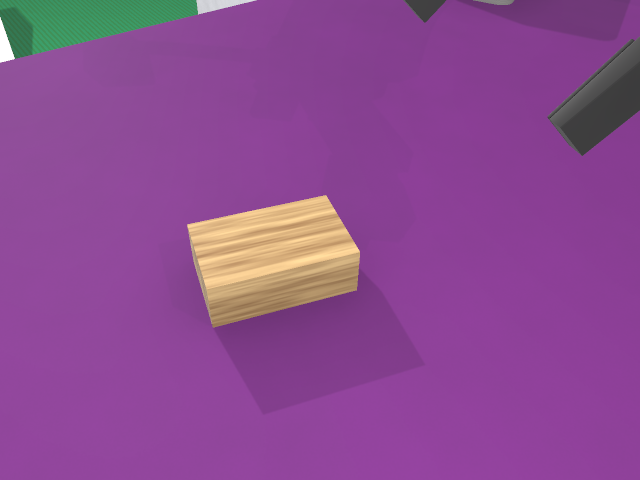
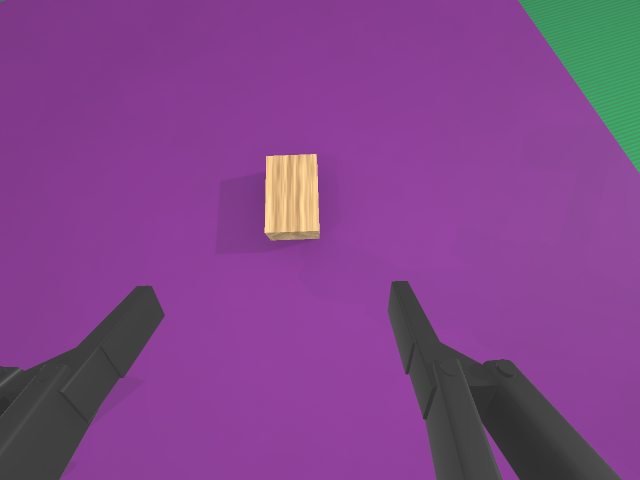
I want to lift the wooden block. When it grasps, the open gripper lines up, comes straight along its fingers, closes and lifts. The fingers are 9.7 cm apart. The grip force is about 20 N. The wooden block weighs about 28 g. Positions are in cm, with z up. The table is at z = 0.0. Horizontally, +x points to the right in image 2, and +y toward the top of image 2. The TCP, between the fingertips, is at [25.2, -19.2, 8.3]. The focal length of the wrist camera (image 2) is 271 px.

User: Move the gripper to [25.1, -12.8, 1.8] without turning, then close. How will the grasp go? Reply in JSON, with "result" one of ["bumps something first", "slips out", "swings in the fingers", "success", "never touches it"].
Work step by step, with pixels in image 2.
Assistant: Open fingertips: [225, 212] and [361, 208]
Their height above the table: 1.8 cm
Way in: clear.
The fingers overlap it by 1.3 cm from their tips.
Width at the pads: 3.7 cm
Once gripped, the pads press on it head-on.
Weight: about 28 g
Center of mass: [293, 197]
The pads can hold that.
Answer: {"result": "success"}

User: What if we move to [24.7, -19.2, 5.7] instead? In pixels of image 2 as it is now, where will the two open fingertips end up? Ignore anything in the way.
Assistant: [180, 302] and [367, 299]

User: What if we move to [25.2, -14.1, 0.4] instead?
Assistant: [231, 234] and [361, 232]

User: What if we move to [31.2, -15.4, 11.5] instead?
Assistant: [295, 184] and [586, 177]

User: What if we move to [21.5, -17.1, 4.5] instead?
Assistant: [140, 267] and [306, 263]

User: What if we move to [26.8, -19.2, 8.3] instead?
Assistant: [197, 301] and [428, 296]

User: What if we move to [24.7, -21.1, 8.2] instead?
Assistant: [141, 349] and [379, 346]

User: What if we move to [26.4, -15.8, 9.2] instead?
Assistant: [185, 218] and [417, 213]
